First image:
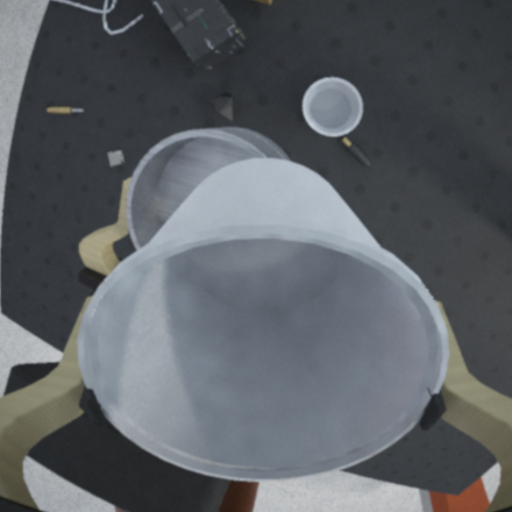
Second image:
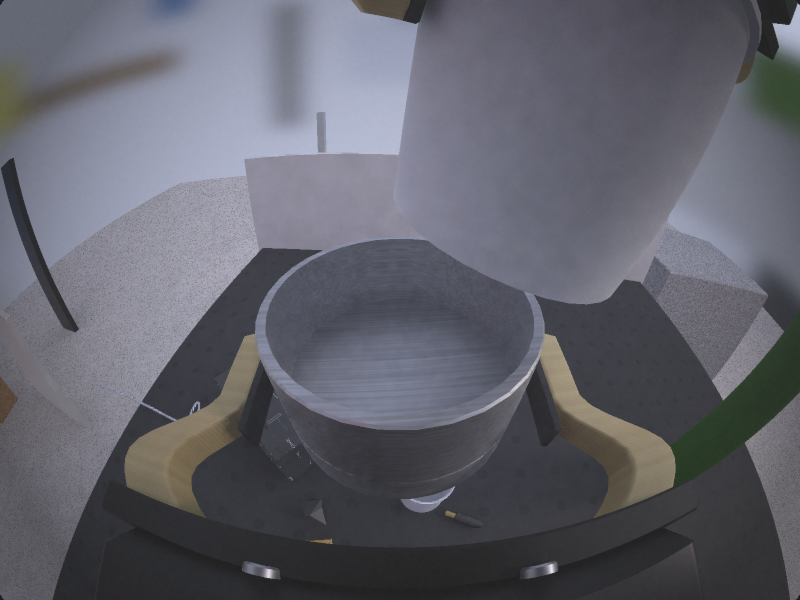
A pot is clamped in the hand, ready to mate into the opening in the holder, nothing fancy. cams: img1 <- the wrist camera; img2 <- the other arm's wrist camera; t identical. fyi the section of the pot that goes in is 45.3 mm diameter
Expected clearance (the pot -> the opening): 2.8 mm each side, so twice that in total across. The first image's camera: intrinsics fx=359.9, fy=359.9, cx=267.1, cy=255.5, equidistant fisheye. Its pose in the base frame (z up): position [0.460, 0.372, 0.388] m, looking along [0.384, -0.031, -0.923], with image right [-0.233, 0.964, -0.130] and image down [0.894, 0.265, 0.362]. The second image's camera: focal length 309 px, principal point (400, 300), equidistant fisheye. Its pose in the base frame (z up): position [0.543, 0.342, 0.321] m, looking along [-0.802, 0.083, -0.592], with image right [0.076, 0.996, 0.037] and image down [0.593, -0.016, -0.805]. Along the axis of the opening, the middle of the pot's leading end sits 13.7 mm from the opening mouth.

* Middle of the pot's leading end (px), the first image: (264, 244)
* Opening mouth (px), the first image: (202, 220)
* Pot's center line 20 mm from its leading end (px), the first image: (264, 288)
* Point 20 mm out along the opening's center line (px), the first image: (176, 241)
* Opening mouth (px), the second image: (399, 297)
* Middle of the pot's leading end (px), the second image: (512, 221)
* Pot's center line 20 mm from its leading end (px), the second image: (551, 122)
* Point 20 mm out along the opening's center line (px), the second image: (398, 193)
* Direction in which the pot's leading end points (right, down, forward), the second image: [-0.20, 0.74, 0.65]
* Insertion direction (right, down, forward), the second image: [0.00, 0.80, 0.60]
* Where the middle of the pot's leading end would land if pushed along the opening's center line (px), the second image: (500, 282)
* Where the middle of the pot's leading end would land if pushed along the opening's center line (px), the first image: (273, 229)

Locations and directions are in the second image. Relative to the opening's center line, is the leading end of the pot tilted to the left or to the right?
Left

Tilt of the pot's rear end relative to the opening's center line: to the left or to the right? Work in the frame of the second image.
Right

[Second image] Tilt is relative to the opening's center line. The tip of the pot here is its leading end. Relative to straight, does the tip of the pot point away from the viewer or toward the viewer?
away

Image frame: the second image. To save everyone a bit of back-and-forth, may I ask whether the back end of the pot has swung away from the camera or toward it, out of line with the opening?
Toward

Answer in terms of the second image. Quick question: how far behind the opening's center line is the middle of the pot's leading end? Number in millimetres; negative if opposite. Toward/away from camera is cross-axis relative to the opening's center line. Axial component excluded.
9.3
